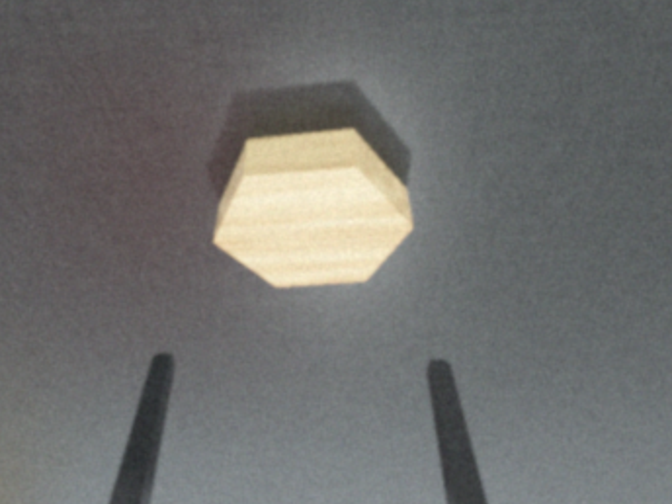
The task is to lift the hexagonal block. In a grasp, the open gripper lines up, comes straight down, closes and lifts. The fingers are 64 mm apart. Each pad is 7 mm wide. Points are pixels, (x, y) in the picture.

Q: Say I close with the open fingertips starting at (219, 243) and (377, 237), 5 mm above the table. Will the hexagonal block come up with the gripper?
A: No
